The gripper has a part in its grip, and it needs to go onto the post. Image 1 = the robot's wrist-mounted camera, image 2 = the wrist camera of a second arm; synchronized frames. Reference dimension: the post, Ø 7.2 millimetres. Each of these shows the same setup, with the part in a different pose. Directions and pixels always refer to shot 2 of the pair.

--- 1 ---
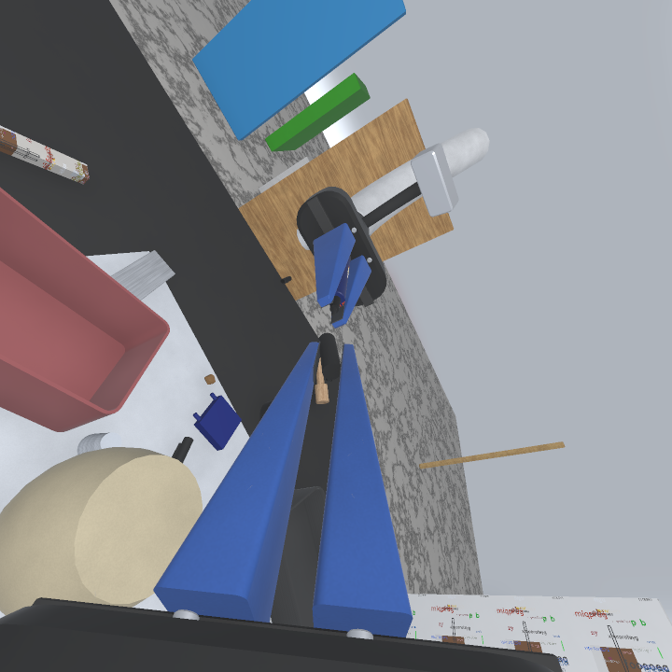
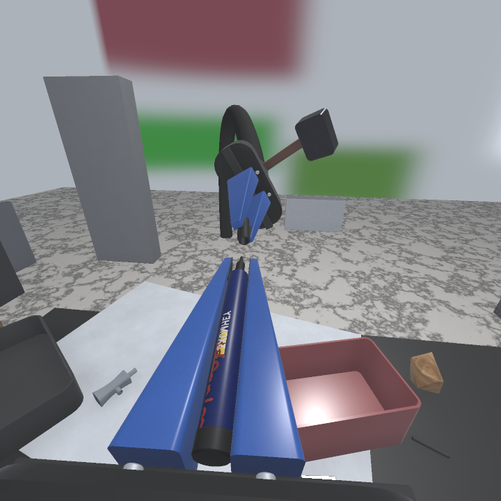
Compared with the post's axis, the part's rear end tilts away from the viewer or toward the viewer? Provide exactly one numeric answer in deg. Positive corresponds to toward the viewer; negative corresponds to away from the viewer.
10

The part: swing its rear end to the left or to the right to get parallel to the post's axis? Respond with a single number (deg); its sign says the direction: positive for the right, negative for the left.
5

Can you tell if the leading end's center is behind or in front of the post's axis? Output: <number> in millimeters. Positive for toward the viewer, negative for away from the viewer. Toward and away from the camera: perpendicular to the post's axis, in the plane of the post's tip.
-1.5
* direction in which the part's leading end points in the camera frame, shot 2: [0.02, 0.67, -0.75]

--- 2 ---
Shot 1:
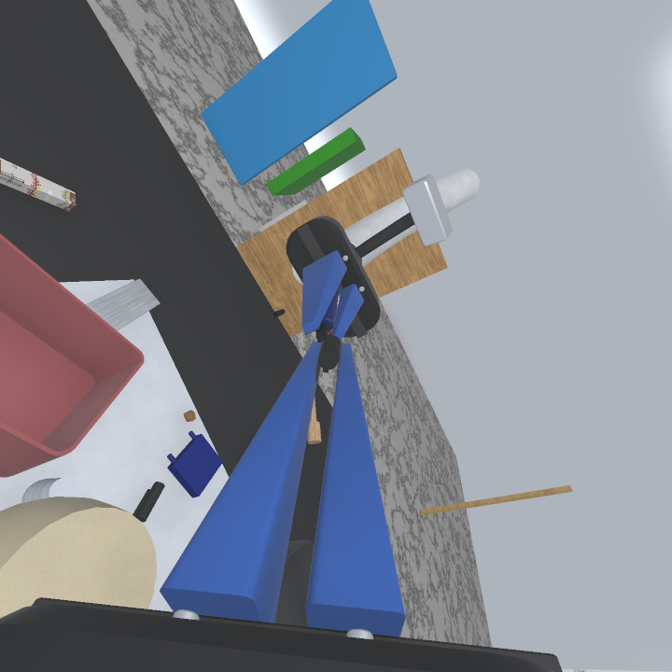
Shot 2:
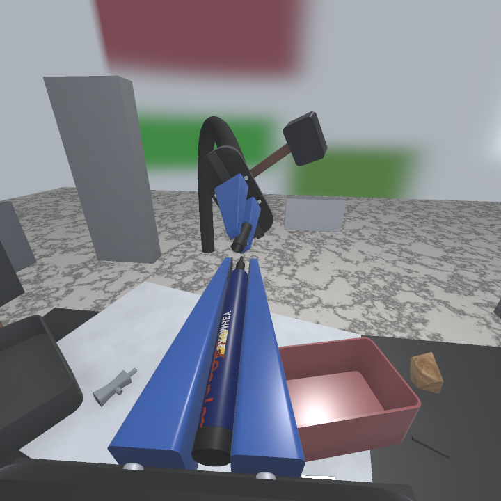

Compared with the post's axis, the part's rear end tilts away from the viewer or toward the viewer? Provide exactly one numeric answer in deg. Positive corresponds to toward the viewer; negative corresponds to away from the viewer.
7

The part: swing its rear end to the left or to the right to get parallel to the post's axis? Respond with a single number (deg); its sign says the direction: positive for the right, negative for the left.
-8

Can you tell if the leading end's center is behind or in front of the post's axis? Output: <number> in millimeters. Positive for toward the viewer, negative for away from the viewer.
7.0
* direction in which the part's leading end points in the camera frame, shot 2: [-0.21, 0.59, -0.78]

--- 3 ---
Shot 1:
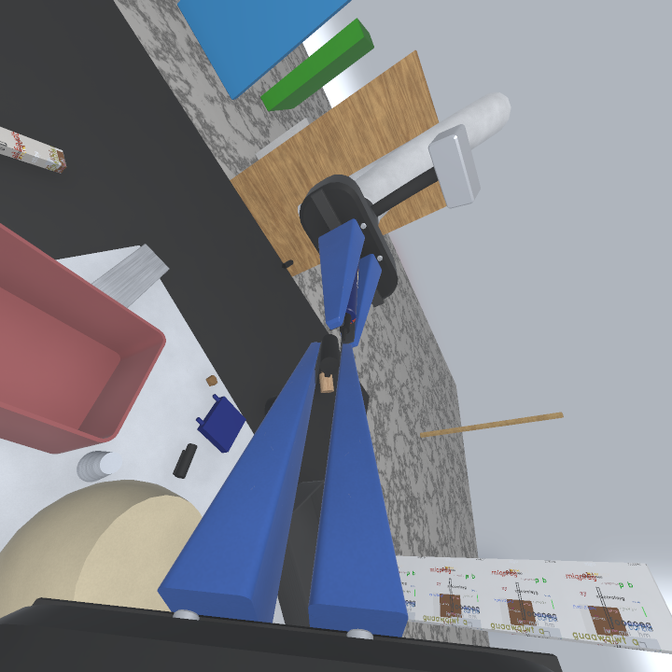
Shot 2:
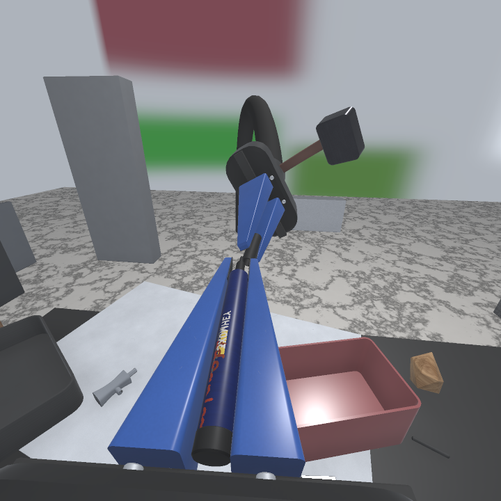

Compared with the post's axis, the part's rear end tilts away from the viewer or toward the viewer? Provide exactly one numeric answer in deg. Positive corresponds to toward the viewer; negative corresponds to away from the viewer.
14

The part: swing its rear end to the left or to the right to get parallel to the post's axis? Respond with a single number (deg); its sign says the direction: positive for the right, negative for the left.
-9

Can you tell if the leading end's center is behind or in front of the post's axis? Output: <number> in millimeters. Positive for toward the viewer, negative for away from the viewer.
-6.2
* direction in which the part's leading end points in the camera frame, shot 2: [-0.24, 0.68, -0.70]

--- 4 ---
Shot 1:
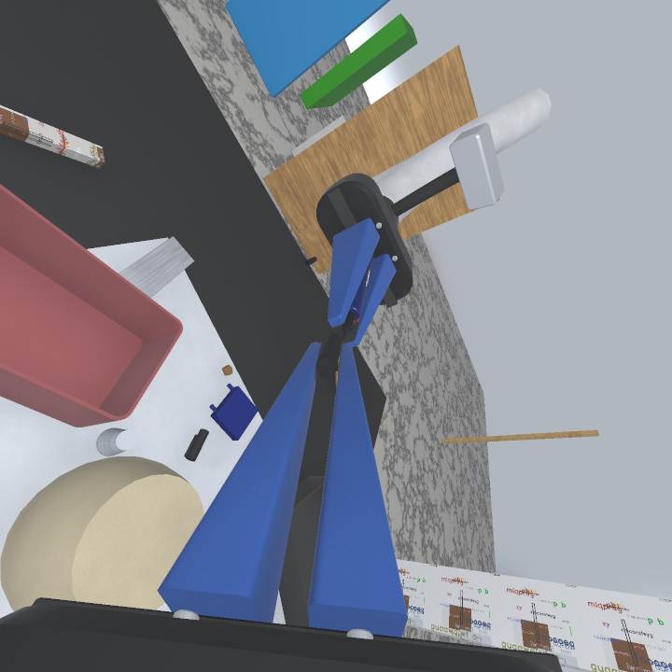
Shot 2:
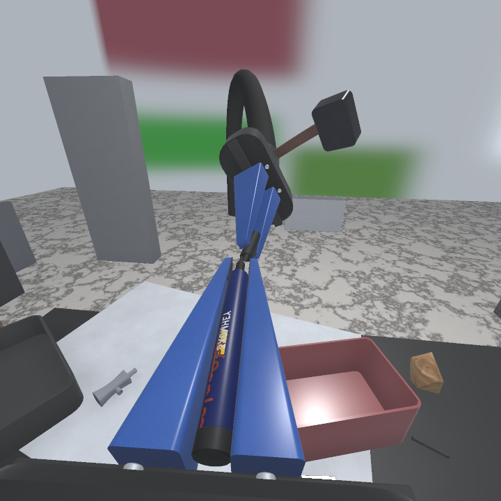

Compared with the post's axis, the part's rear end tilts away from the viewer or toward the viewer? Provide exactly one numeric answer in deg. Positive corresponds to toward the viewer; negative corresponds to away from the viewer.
10

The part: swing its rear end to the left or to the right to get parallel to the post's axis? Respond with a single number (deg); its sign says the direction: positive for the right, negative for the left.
-11

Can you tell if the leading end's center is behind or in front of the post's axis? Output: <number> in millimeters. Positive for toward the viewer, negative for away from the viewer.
-3.0
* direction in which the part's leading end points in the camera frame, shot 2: [-0.26, 0.62, -0.74]
